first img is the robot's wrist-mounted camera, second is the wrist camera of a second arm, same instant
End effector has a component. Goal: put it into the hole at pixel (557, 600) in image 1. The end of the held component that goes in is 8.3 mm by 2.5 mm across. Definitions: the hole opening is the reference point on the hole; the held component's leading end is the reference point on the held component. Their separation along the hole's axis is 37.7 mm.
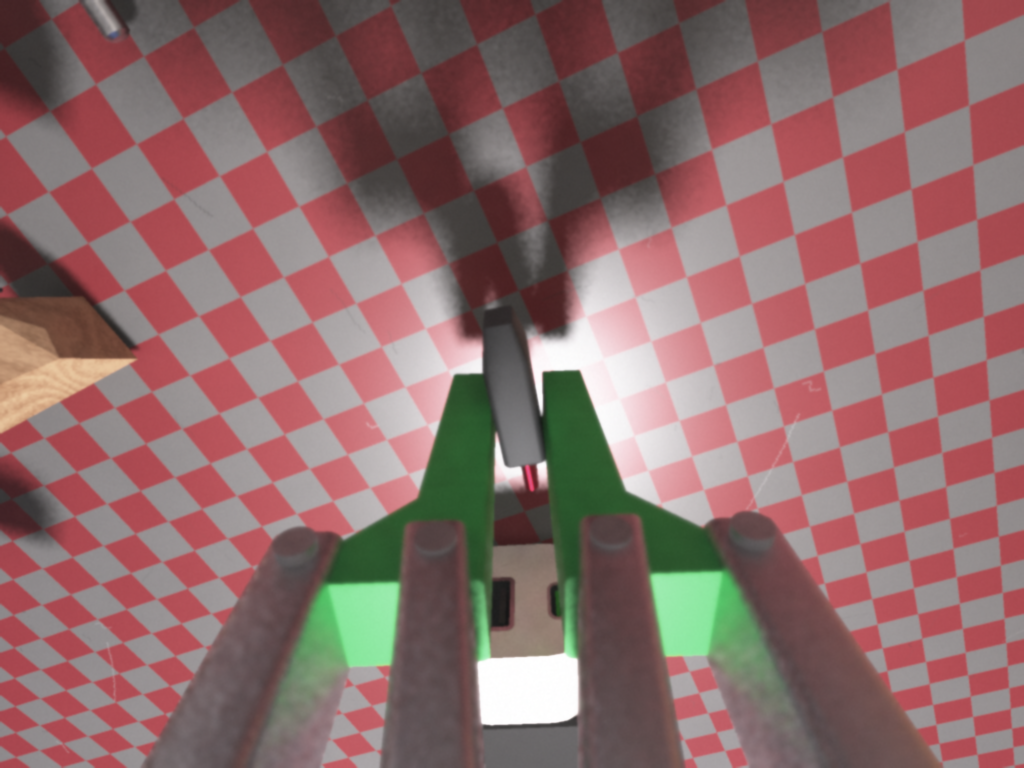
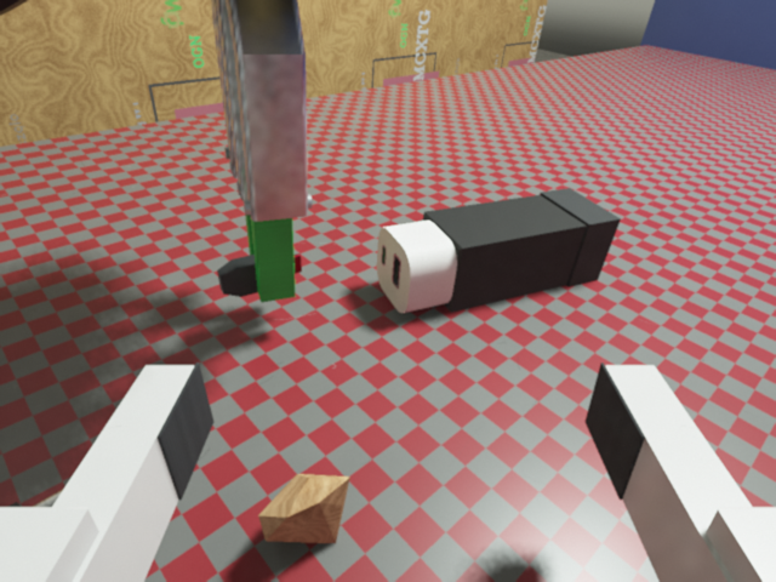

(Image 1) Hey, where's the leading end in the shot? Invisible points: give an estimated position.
[531, 477]
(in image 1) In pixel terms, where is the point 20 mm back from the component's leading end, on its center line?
[511, 379]
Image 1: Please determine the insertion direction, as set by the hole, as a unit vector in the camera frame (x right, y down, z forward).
[0.09, 0.88, 0.46]
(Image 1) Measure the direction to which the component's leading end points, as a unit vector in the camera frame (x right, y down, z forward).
[0.18, 0.88, 0.44]
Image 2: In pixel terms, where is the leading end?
[300, 262]
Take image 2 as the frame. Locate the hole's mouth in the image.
[383, 255]
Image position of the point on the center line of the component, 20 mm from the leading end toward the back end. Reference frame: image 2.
[250, 274]
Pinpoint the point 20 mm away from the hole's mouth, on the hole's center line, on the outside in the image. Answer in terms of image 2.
[340, 263]
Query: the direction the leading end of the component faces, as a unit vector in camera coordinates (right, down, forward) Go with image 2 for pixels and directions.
[0.86, -0.26, 0.44]
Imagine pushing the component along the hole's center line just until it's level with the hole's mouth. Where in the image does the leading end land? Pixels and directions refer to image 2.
[387, 247]
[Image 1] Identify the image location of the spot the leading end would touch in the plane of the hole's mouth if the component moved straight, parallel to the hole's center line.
[544, 622]
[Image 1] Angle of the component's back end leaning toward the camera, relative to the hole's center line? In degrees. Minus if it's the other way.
-1
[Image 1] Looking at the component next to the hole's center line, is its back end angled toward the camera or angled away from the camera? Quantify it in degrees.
1 deg away
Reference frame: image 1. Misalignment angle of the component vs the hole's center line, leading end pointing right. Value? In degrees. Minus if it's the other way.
6
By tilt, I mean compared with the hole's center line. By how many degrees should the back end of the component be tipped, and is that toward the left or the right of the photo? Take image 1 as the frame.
6°, toward the right.
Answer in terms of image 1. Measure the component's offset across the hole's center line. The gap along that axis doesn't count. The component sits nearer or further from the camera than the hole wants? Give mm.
Nearer, 5.6 mm.
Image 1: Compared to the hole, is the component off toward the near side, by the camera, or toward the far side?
Toward the near side, 5.6 mm.
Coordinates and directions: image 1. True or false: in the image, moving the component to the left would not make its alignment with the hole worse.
False
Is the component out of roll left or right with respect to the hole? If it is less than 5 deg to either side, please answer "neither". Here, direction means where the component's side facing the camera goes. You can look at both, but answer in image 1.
neither
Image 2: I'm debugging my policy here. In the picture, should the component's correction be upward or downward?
Downward
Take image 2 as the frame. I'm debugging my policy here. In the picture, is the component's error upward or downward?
Upward
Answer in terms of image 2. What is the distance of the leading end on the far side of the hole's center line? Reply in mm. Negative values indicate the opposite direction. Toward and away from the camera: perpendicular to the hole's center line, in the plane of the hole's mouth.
-5.7
